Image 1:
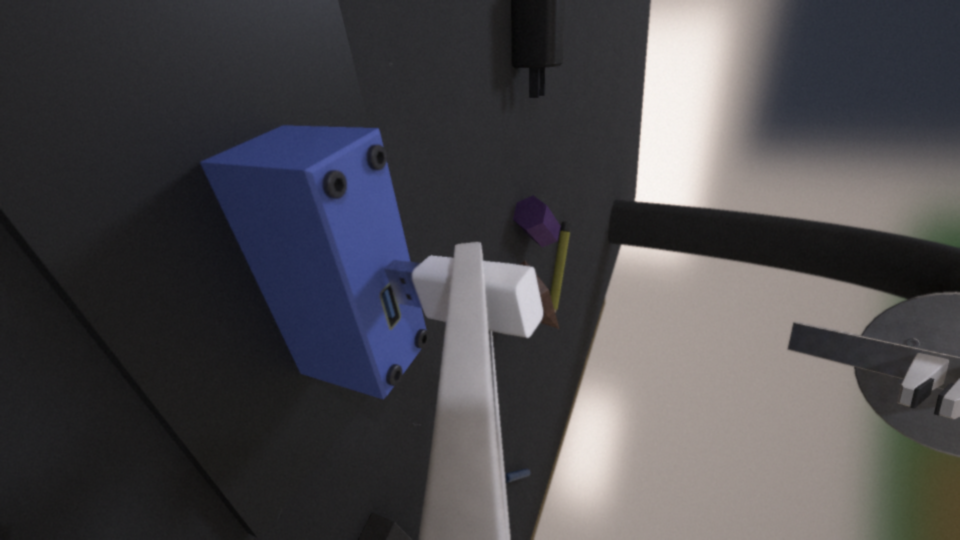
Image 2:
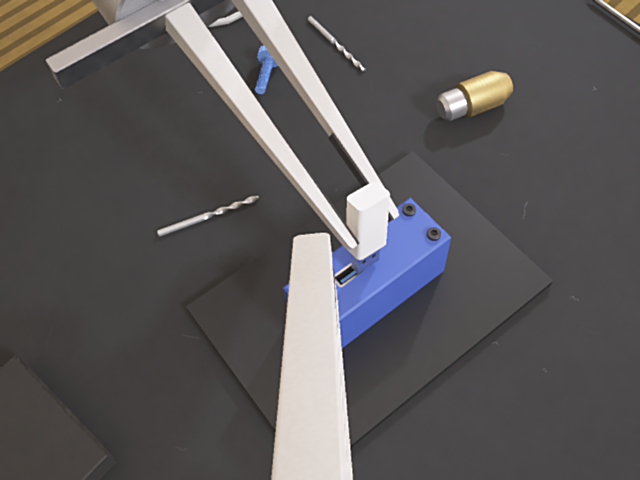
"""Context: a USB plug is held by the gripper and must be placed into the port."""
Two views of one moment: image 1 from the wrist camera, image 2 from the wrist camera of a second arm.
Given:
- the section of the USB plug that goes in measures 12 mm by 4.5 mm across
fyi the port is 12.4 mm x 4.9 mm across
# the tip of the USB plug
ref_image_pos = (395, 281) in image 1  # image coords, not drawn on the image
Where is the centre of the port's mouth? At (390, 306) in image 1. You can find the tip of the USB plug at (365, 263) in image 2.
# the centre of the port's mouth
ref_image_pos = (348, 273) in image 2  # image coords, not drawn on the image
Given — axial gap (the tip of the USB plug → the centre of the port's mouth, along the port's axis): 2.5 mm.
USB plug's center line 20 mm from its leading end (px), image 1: (453, 290)
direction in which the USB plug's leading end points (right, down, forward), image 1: [-0.83, -0.10, 0.55]
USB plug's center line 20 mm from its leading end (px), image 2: (366, 233)
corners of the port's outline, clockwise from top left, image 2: (333, 277), (356, 261), (363, 269), (340, 285)
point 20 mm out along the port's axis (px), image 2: (347, 251)
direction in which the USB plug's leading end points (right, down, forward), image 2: [0.02, 0.64, 0.77]
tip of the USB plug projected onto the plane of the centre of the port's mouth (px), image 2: (365, 266)
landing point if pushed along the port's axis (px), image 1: (388, 280)
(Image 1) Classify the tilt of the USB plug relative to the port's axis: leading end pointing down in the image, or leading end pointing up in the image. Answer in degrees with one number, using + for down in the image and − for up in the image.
1
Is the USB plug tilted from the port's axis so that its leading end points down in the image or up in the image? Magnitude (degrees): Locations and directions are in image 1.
1° down
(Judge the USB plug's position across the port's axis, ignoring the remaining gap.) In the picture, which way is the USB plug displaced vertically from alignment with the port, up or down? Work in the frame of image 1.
Up
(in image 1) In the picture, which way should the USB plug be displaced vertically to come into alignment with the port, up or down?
Down
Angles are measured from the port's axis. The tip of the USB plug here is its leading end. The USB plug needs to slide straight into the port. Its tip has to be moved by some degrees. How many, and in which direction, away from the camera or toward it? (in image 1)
10 degrees, toward the camera.
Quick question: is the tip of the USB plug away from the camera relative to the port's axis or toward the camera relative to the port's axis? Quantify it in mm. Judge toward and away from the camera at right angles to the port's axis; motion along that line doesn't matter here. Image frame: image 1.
3.9 mm toward
